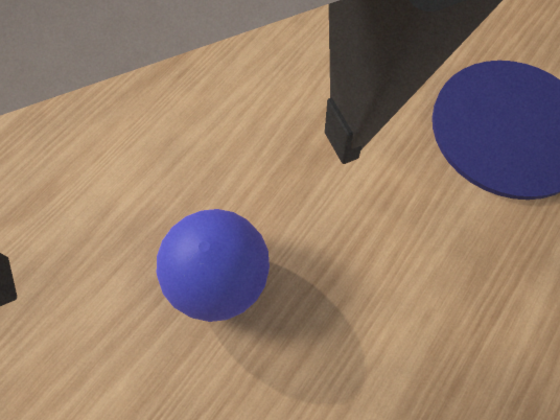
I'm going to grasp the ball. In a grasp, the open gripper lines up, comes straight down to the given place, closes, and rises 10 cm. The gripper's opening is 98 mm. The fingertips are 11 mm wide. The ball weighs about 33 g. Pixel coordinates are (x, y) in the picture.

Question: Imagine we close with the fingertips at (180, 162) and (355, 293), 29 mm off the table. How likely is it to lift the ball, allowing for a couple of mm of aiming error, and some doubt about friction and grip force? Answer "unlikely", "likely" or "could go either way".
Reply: unlikely
